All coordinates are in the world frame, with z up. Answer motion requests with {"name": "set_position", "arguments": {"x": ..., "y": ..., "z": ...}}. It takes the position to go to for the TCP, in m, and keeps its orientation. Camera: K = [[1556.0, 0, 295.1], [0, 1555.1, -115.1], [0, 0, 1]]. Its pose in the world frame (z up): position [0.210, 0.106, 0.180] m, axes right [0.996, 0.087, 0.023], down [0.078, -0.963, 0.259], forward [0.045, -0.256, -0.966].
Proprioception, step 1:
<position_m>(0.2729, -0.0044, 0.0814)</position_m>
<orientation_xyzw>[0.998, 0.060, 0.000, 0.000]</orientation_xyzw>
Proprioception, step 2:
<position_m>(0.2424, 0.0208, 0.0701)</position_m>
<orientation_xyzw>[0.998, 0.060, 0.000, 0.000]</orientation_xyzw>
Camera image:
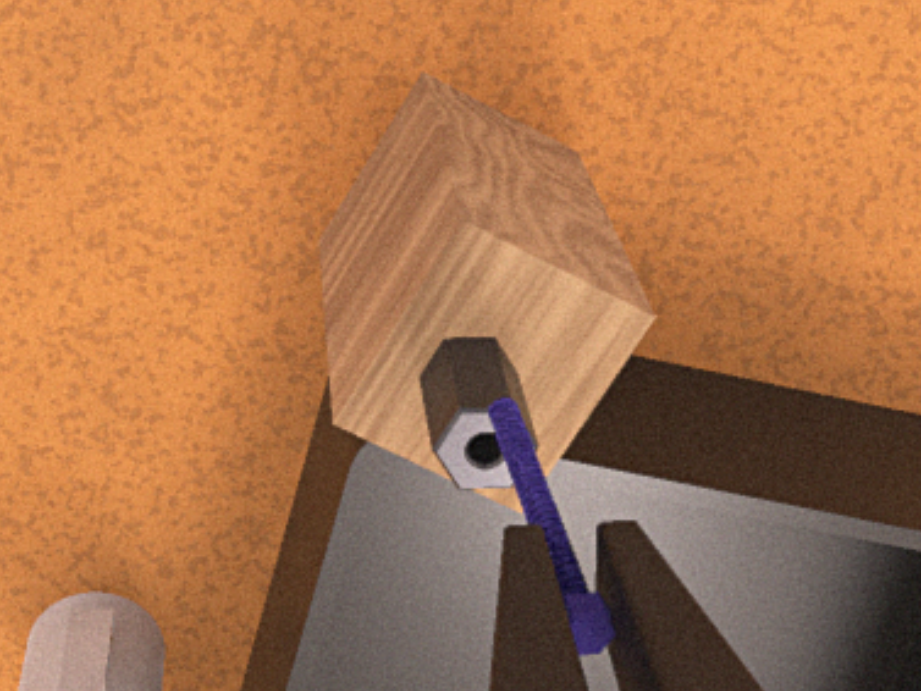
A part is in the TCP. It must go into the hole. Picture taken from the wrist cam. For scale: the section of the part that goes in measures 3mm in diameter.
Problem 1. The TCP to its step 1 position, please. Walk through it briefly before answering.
Now at (0.2424, 0.0208, 0.0701)
Move by (0.0305, -0.0252, 0.0113)
x: 0.2424 + 0.0305 = 0.2729
y: 0.0208 - 0.0252 = -0.0044
z: 0.0701 + 0.0113 = 0.0814
Answer: {"name": "set_position", "arguments": {"x": 0.2729, "y": -0.0044, "z": 0.0814}}
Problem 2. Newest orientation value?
[0.998, 0.060, 0.000, 0.000]
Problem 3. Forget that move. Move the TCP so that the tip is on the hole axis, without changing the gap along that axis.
{"name": "set_position", "arguments": {"x": 0.2415, "y": 0.0160, "z": 0.0701}}
